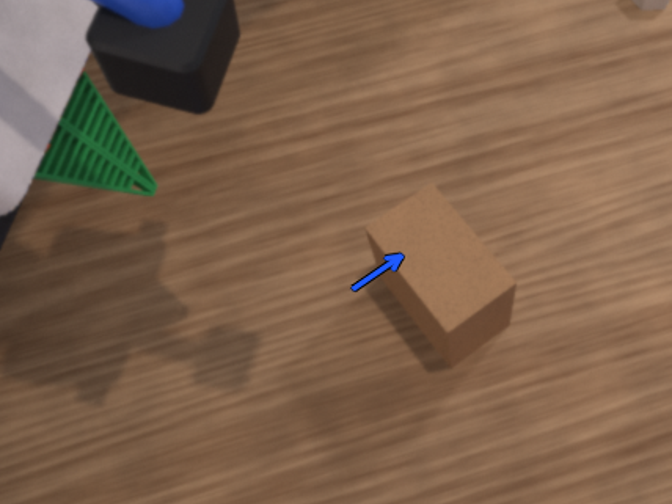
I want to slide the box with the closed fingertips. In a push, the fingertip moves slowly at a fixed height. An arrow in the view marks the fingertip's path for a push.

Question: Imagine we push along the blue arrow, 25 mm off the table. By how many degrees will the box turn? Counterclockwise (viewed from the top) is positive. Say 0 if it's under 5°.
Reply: -17

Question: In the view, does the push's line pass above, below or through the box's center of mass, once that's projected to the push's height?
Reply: Above it

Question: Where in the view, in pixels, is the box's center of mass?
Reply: [441, 279]

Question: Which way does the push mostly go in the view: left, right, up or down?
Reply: right

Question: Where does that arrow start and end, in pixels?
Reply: From [354, 288] to [400, 256]
